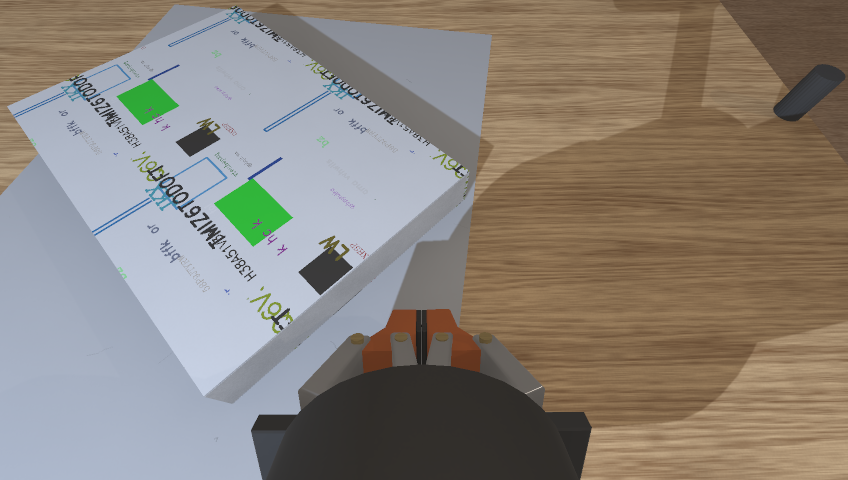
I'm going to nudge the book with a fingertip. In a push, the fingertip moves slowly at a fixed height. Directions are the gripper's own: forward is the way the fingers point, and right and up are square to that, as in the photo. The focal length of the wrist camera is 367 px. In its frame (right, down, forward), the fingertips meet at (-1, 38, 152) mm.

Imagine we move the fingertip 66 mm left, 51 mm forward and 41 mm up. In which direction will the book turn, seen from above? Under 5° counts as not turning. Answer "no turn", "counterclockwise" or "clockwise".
no turn

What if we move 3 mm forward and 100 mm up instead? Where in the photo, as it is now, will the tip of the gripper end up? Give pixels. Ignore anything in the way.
(420, 65)

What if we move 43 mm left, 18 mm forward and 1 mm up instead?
(326, 308)
